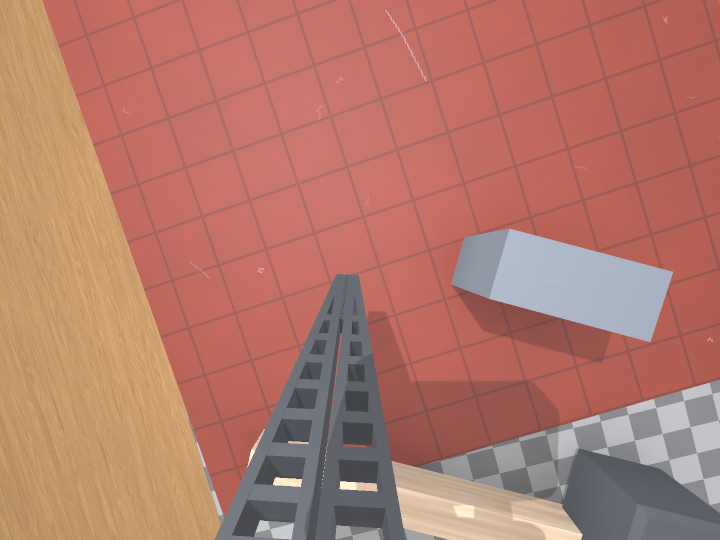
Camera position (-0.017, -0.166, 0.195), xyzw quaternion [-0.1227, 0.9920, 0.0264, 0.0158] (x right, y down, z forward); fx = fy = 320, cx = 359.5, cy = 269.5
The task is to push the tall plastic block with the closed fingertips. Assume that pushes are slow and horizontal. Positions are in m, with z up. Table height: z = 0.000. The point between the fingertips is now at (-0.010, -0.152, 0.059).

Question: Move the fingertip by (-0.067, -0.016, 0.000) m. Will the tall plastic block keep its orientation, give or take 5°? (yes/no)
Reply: yes

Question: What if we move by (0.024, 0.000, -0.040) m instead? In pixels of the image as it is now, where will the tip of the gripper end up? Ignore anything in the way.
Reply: (310, 264)

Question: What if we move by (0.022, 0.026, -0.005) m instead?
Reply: (286, 325)

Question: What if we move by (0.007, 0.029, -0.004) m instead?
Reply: (317, 339)

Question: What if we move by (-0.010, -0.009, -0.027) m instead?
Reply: (374, 265)

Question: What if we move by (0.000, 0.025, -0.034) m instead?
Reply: (341, 321)

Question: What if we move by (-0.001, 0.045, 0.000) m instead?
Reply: (324, 382)

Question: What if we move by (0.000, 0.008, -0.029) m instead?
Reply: (348, 292)
